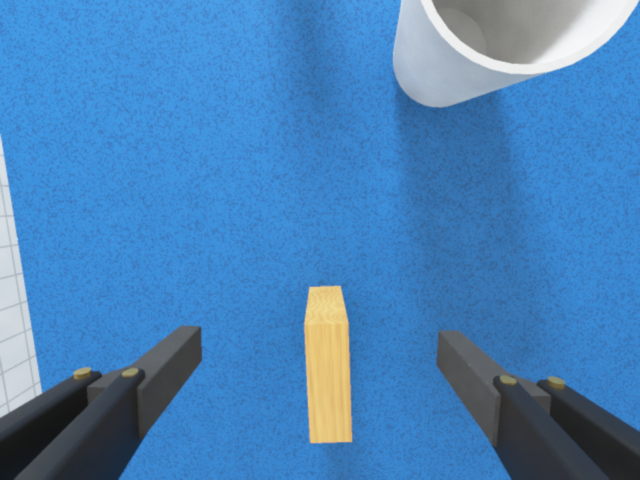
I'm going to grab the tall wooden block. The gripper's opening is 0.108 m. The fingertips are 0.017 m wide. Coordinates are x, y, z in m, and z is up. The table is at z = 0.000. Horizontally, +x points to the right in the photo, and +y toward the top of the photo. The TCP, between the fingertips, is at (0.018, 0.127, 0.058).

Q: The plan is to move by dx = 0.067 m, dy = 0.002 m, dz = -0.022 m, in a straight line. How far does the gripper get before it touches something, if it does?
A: About 0.051 m

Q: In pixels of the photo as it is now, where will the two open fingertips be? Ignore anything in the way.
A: (343, 321) and (550, 325)

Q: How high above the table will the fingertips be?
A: 0.035 m

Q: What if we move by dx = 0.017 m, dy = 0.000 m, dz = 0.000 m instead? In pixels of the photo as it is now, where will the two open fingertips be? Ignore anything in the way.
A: (238, 343) and (474, 348)

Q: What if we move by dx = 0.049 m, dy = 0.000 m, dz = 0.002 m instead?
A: (307, 345) and (546, 350)
